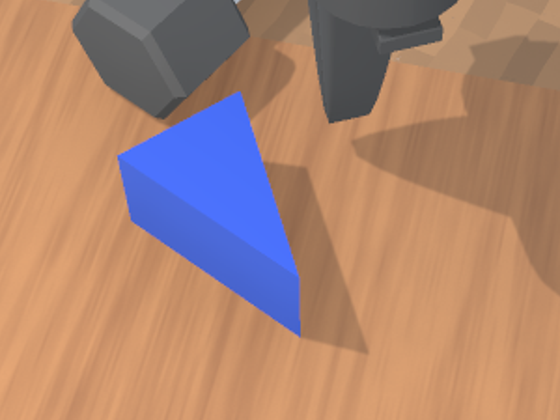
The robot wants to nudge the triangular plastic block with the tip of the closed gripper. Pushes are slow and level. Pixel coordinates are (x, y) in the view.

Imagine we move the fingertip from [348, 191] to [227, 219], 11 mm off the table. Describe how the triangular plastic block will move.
It slides along with almost no turn.
